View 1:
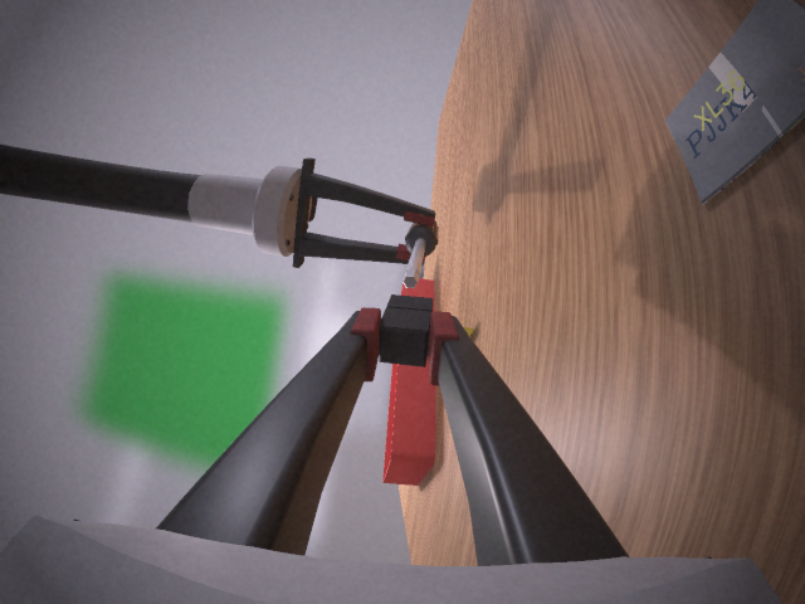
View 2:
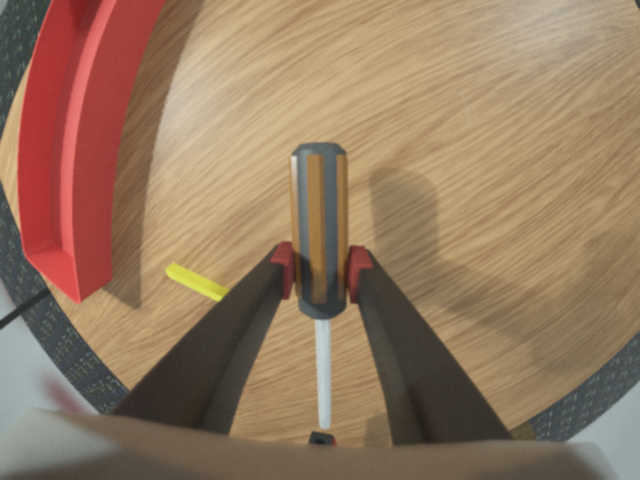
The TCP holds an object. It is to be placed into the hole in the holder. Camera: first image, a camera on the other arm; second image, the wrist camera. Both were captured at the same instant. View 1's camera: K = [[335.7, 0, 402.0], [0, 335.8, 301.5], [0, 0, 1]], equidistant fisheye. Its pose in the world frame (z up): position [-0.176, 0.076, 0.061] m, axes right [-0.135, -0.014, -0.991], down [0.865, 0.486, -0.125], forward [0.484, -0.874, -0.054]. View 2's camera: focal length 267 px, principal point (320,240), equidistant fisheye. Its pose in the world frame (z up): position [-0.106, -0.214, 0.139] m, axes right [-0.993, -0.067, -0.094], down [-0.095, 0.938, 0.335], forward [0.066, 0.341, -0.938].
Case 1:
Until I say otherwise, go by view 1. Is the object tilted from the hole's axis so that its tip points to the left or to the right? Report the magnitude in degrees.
right, 1°

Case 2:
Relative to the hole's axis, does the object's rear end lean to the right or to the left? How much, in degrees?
left, 1°

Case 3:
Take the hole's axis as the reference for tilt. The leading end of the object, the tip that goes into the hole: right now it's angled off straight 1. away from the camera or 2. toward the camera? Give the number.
2

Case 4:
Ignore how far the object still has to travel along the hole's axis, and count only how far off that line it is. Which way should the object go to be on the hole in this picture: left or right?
right

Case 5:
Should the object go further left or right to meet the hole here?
right

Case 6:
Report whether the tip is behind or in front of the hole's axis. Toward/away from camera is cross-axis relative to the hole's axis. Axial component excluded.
in front

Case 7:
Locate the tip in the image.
(410,282)

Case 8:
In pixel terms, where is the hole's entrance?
(411,313)

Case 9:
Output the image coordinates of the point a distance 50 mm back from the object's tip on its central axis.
(417,255)

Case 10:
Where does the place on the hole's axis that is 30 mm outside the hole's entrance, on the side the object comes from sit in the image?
(420,282)

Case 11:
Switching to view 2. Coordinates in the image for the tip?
(325,425)

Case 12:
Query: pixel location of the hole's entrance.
(320,441)

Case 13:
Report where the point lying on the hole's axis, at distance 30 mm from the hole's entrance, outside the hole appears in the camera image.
(323,414)

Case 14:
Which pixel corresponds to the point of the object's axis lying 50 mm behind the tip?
(323,367)

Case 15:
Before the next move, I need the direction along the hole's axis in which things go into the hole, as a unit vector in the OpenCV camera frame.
[-0.07, 0.98, 0.20]

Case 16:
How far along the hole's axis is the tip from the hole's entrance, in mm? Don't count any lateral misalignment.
24.6 mm

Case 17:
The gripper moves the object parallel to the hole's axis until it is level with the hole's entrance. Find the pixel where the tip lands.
(322,446)

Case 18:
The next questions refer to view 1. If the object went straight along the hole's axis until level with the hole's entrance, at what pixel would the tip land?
(401,307)
